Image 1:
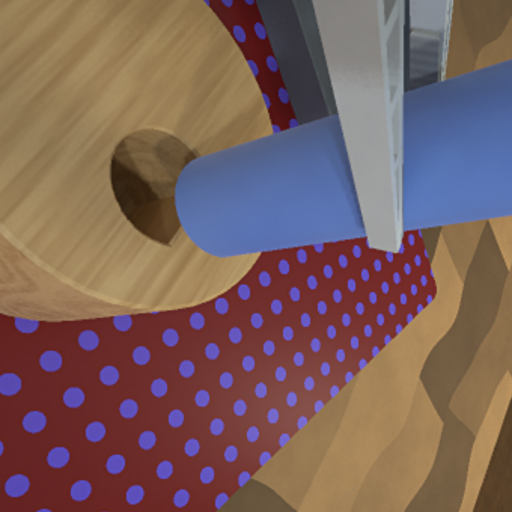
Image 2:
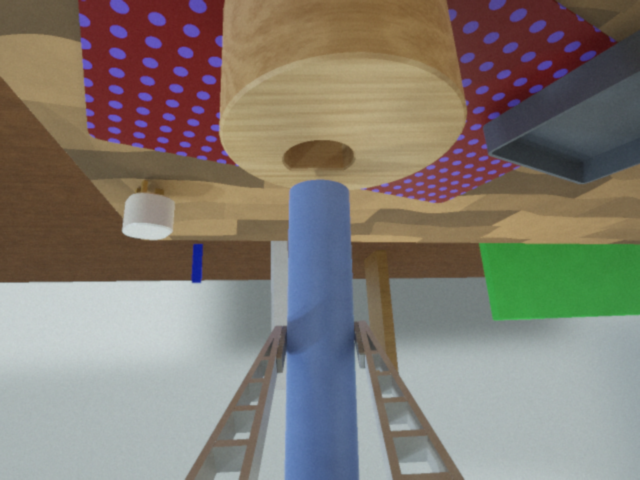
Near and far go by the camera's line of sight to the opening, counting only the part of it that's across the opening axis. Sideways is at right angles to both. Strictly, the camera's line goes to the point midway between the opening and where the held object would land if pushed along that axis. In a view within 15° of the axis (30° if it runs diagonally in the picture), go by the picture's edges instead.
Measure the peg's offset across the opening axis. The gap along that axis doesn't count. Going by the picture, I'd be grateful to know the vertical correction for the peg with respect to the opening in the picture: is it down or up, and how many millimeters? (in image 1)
Up, 10.3 mm
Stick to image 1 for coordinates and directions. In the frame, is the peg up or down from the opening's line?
It's down from the line in the frame.
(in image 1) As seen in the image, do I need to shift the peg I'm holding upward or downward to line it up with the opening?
upward
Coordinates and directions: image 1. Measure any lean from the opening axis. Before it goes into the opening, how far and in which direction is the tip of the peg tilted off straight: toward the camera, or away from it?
2° away from the camera
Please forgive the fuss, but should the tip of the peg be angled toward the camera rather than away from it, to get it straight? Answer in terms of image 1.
Yes
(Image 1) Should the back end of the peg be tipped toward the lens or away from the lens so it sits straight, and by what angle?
Away from the lens, 2°
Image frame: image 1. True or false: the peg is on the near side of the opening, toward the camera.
False
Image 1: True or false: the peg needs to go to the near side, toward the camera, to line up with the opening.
True
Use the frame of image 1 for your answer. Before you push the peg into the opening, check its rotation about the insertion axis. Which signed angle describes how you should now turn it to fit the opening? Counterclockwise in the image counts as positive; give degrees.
-6°
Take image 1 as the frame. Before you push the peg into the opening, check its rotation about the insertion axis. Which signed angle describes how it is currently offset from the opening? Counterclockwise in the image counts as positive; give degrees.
+6°
